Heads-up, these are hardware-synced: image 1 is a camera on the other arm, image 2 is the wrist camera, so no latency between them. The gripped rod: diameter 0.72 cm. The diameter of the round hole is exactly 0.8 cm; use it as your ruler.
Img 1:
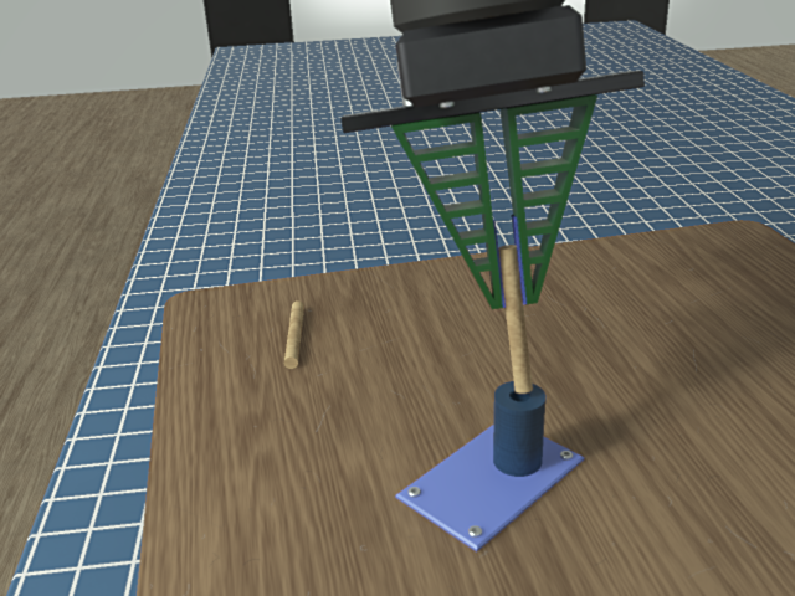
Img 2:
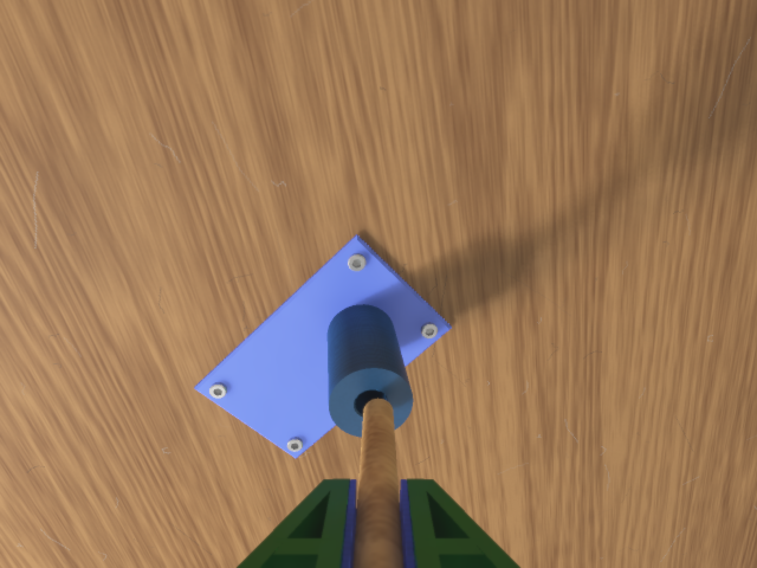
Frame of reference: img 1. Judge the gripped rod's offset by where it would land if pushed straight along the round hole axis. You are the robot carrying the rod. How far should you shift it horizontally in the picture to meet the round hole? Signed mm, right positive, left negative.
-1.5 mm

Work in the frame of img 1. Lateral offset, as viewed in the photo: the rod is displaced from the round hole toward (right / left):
Right

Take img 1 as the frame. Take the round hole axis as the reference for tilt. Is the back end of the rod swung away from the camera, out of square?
Yes

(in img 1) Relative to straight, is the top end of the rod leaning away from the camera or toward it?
It leans 12 degrees away from the camera.

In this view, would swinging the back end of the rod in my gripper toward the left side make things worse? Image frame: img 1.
Yes

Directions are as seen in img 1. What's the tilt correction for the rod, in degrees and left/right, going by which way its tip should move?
8° left
